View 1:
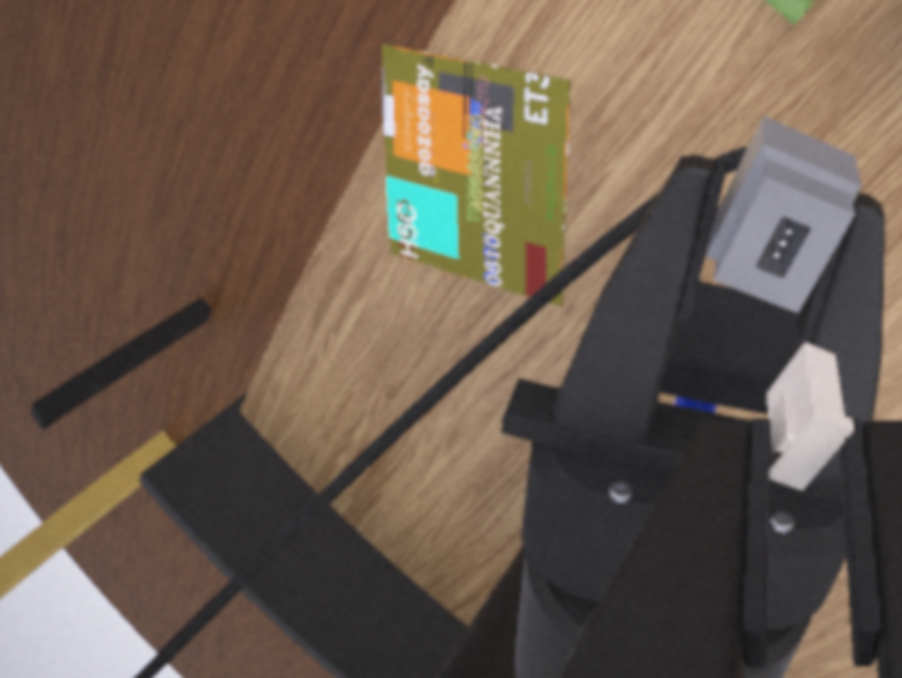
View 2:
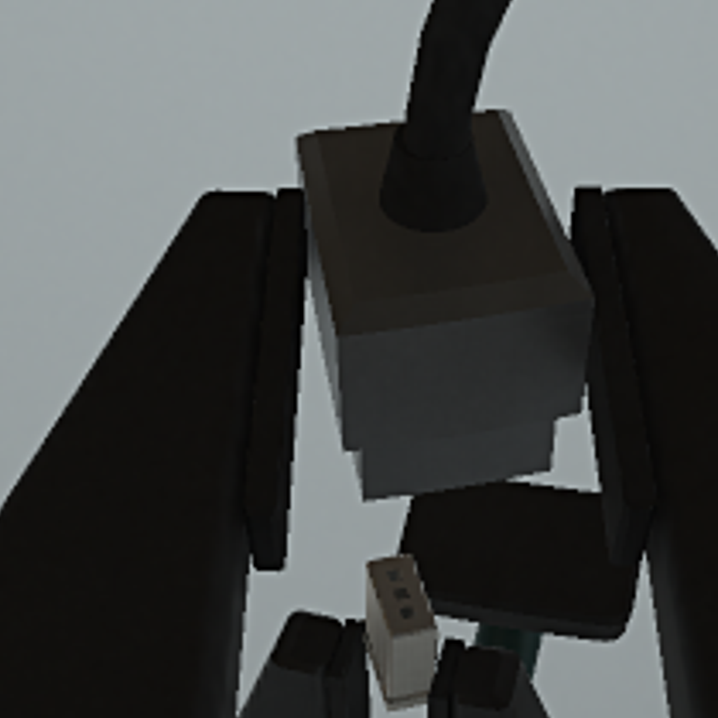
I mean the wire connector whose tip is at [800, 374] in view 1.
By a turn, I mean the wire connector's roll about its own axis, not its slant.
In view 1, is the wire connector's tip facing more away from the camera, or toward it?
Away

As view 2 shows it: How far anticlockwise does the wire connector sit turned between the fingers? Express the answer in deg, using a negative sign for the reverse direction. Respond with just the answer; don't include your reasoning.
29.7

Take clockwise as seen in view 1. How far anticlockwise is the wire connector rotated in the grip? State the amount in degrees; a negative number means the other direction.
-29.7

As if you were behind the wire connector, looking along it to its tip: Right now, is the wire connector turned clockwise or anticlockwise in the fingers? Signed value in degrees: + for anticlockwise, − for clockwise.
-29.7
